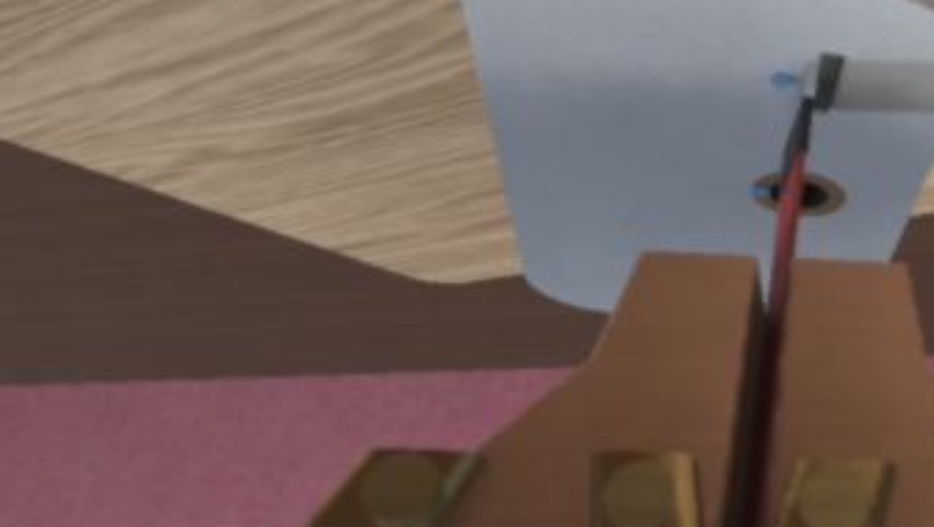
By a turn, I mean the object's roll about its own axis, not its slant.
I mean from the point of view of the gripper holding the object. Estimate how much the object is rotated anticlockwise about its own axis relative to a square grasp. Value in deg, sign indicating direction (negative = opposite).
-15
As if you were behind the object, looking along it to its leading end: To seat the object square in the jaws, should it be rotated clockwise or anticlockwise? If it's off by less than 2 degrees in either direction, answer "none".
Anticlockwise
